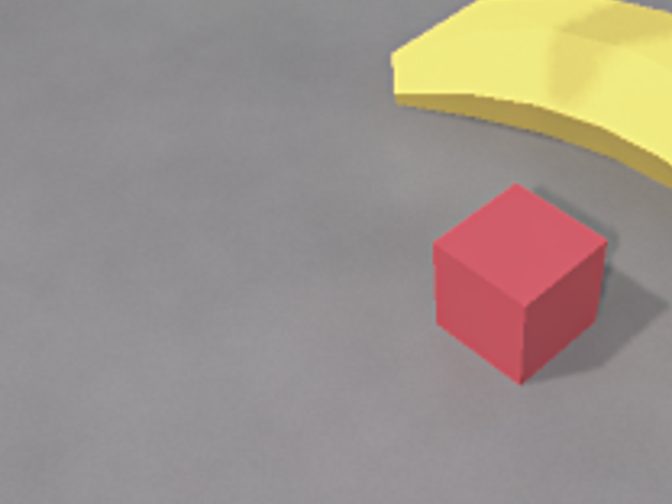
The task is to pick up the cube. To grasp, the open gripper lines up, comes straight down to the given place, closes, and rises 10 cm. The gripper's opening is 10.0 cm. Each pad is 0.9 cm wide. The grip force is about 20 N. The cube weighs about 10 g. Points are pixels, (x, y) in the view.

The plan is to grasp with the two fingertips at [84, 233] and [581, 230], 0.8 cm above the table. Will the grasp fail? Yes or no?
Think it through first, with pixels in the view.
Way in: clear.
The fingers overlap it by 1.5 cm from their tips.
They only catch its edge, so the first finger pushes it aside.
Answer: Yes
